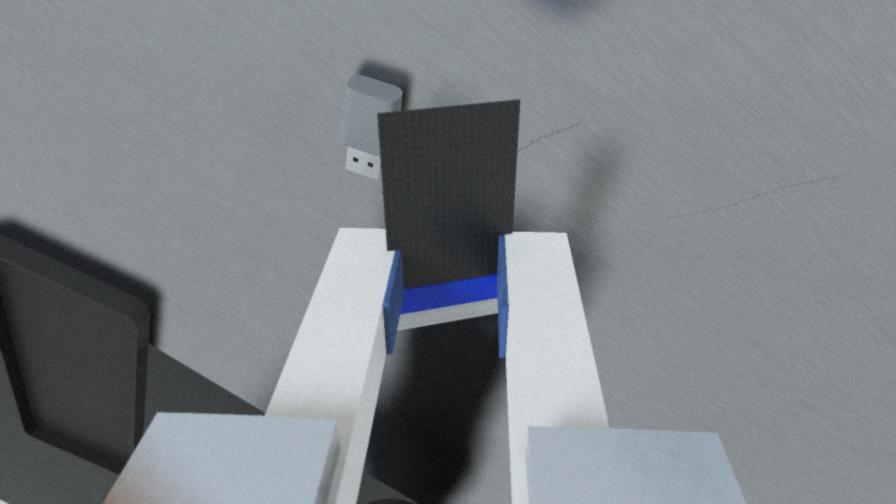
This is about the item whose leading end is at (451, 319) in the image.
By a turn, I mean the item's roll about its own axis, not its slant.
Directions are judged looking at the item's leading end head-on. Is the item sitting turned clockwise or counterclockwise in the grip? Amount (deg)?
18° clockwise
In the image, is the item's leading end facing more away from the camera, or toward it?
away
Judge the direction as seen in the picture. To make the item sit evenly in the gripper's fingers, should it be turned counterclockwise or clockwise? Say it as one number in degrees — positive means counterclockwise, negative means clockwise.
-18
